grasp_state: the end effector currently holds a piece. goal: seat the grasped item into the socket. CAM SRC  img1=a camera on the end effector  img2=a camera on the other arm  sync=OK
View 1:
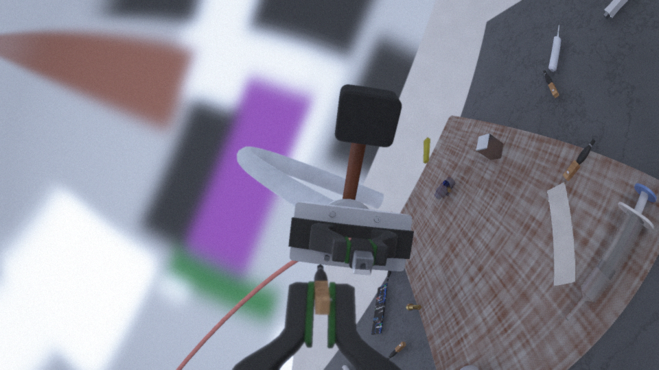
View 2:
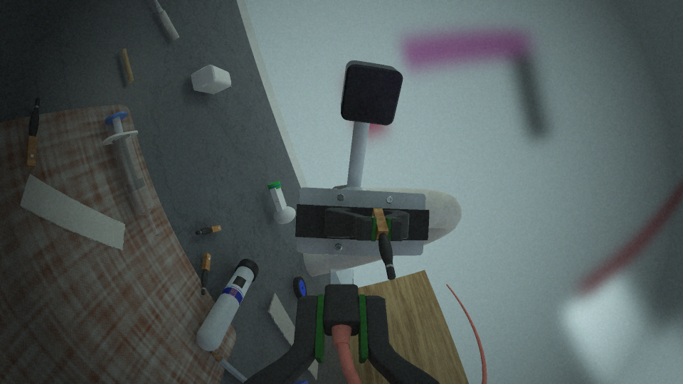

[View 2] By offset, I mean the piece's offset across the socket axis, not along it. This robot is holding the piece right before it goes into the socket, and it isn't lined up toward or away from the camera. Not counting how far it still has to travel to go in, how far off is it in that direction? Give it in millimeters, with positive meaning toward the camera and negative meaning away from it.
-5 mm
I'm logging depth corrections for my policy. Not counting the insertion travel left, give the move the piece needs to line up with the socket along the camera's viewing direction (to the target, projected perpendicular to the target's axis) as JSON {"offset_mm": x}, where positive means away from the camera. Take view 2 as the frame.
{"offset_mm": -5}
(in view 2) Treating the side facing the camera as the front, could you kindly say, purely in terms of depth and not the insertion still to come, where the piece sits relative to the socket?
Behind it
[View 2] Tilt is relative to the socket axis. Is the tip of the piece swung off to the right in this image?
Yes.
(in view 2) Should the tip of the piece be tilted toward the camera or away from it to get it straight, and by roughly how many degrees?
Toward the camera, 8.2°
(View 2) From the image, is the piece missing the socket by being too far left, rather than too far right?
No
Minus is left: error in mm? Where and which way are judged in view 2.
20 mm
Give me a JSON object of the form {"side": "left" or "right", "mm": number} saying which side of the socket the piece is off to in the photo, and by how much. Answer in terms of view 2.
{"side": "right", "mm": 20}
